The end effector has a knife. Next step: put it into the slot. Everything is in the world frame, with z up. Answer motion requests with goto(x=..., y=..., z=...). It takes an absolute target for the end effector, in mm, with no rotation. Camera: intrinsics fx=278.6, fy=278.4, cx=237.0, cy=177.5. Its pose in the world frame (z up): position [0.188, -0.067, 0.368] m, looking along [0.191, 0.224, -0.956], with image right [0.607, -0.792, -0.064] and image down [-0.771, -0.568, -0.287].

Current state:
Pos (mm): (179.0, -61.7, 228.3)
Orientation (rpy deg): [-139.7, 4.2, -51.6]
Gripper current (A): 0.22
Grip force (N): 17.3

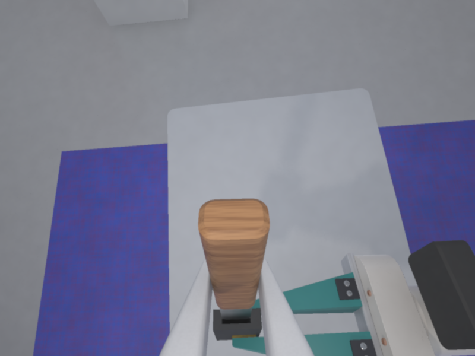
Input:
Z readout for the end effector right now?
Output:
228.3 mm

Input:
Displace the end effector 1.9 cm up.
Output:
goto(x=179.0, y=-61.7, z=247.3)

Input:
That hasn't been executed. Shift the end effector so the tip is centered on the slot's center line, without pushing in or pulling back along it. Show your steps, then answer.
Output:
Now at (179.0, -61.7, 228.3)
Move by (-0.3, -0.4, 0.2)
x: 179.0 - 0.3 = 178.7
y: -61.7 - 0.4 = -62.1
z: 228.3 + 0.2 = 228.5
Answer: goto(x=178.7, y=-62.1, z=228.5)
